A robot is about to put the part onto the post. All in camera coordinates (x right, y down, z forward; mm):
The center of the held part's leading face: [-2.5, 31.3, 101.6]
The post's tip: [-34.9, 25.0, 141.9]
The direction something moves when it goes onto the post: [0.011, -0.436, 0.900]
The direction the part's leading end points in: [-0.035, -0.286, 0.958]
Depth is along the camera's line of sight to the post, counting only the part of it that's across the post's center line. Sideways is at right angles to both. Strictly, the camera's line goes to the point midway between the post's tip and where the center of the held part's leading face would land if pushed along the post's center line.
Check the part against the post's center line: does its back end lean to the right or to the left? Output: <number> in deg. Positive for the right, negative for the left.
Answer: 0
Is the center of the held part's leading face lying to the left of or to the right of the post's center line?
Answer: Right
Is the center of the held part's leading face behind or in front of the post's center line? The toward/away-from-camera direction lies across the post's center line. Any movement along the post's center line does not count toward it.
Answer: In front
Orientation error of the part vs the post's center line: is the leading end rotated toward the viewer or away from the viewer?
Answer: Away
